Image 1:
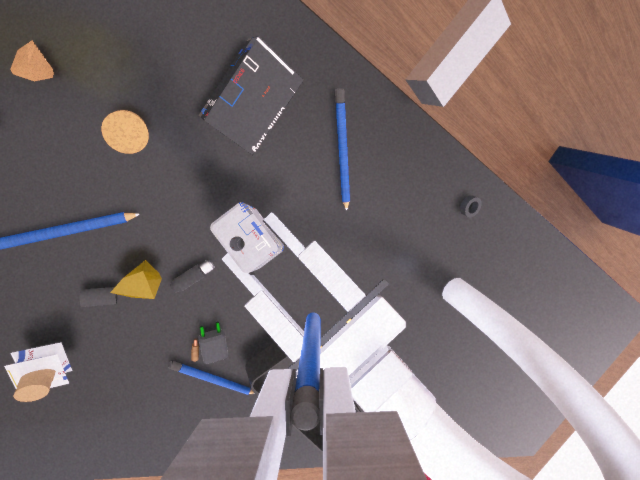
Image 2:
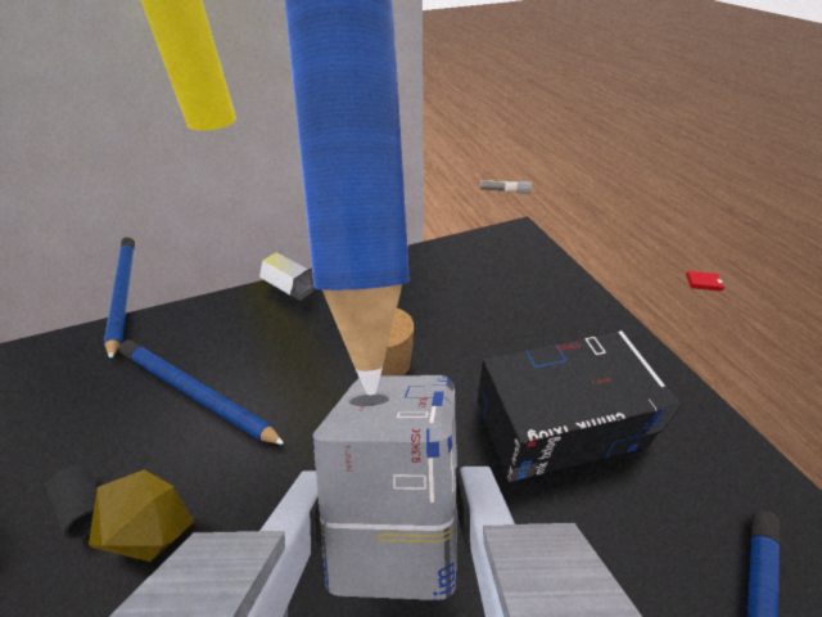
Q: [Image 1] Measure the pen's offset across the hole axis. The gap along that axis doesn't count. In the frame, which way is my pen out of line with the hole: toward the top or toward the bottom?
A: bottom
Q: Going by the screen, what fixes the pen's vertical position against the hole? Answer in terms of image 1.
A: Bring it higher
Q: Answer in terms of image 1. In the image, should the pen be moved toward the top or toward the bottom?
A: Top
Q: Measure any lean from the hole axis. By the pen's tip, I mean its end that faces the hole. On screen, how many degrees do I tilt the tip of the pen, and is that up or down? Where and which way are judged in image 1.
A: 2°, down
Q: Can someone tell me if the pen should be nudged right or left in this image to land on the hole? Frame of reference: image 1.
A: It should be nudged left.
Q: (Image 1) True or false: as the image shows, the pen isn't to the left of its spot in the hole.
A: True
